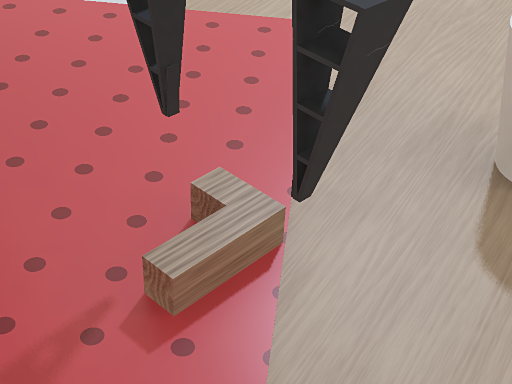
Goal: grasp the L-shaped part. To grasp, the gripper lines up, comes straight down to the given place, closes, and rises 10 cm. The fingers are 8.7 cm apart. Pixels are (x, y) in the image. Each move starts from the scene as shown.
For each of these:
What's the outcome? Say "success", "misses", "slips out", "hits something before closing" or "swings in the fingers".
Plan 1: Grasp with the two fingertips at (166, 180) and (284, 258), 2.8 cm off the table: misses
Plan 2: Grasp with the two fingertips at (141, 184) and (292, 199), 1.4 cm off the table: slips out
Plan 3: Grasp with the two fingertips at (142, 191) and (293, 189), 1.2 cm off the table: slips out
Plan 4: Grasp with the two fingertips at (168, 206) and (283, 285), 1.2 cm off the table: success
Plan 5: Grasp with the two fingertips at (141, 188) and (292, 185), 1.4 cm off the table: slips out
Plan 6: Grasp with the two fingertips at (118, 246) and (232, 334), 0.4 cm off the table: success
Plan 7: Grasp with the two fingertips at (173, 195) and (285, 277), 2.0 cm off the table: success
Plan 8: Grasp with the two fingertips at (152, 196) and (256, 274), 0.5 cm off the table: success
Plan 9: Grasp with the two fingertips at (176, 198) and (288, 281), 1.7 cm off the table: success
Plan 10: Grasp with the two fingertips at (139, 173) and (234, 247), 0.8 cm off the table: hits something before closing
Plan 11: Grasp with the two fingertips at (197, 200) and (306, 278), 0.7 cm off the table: success
